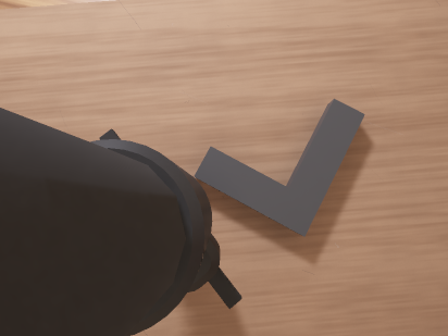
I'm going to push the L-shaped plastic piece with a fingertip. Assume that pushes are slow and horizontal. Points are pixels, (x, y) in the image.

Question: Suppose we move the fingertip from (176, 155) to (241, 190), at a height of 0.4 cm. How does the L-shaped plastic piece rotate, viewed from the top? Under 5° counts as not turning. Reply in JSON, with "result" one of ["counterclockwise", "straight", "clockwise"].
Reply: {"result": "counterclockwise"}
